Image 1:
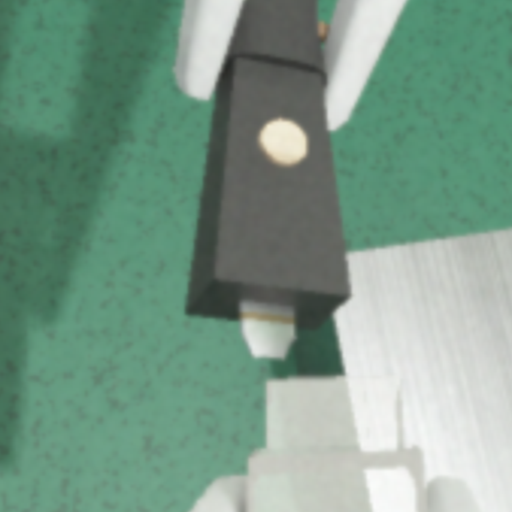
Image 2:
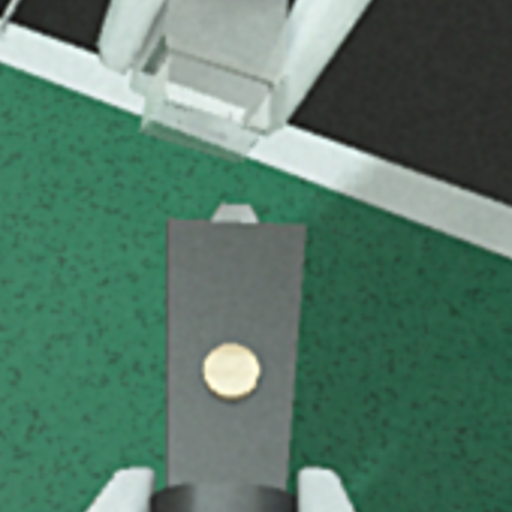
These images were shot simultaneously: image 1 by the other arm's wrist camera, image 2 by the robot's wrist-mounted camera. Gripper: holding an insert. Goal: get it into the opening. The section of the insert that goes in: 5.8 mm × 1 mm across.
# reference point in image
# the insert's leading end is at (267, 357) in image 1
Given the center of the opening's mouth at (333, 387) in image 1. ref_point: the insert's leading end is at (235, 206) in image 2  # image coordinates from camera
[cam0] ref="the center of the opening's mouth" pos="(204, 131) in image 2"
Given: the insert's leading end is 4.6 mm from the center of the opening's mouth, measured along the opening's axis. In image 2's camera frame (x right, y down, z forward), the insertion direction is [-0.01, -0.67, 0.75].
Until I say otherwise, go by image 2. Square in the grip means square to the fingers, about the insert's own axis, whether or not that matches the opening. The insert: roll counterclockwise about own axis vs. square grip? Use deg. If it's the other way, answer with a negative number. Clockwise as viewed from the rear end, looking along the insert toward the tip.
-5
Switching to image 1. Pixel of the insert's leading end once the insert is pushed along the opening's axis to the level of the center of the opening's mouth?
(267, 406)
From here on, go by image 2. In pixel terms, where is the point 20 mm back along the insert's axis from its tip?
(229, 377)
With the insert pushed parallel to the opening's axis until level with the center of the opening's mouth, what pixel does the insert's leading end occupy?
(237, 172)
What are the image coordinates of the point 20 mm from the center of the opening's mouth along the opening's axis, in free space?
(193, 292)
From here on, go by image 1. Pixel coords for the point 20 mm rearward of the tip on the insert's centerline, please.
(268, 176)
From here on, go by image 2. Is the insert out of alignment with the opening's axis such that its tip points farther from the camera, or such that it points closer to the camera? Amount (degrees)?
1° closer
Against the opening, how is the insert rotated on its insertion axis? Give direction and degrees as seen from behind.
Anticlockwise 22°
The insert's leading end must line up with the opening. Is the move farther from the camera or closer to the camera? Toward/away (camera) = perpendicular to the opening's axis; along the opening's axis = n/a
Closer
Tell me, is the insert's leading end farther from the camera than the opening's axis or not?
Yes
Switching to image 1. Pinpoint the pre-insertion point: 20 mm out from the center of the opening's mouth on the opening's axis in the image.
(328, 192)
